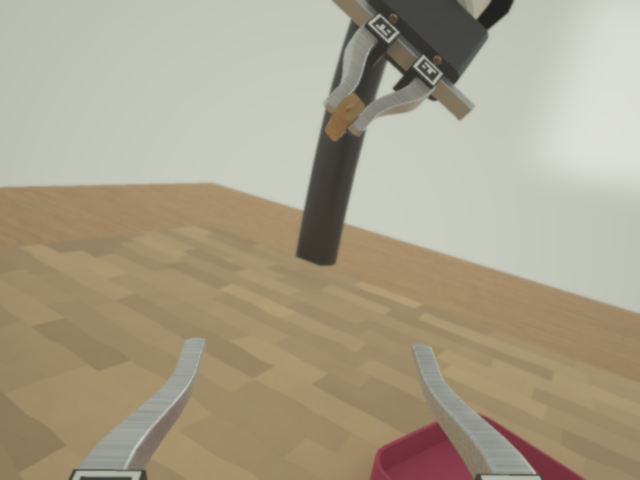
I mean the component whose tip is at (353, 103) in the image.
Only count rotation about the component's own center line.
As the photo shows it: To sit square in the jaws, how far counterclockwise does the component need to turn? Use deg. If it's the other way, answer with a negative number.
7.9
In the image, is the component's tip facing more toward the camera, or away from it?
toward
